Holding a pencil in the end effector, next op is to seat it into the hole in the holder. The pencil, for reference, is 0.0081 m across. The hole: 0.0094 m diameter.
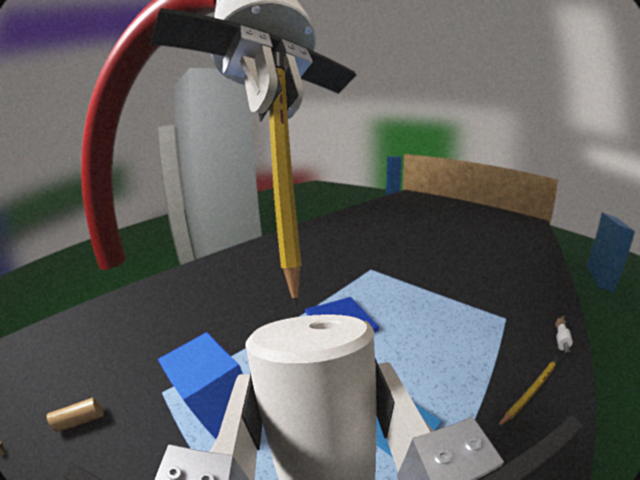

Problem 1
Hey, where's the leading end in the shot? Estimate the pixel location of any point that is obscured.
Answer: (296, 307)
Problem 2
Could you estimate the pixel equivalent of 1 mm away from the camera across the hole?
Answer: 0.9
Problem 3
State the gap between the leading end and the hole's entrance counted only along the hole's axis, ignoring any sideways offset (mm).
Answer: 3
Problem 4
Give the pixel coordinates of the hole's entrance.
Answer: (324, 324)
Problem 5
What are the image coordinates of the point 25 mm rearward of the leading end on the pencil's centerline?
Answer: (289, 246)
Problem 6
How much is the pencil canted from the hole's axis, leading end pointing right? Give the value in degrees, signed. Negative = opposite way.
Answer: 1
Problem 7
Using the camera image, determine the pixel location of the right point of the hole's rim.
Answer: (338, 322)
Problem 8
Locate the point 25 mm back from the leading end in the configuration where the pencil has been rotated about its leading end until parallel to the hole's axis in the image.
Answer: (290, 246)
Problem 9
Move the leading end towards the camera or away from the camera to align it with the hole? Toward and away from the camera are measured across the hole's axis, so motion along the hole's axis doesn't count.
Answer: Towards
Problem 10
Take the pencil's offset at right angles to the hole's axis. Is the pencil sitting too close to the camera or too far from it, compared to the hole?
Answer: Too far
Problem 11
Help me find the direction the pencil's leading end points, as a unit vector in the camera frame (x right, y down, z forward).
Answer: [0.11, 0.99, -0.01]
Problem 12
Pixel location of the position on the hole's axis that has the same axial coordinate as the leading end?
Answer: (324, 317)
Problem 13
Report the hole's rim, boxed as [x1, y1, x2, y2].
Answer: [310, 320, 338, 328]
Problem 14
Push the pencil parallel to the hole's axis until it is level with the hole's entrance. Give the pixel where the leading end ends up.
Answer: (296, 313)
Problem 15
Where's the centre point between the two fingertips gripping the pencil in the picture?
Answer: (278, 108)
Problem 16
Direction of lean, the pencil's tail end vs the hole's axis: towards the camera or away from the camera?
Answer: Towards
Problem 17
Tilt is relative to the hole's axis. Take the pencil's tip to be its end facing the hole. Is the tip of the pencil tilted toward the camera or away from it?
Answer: away
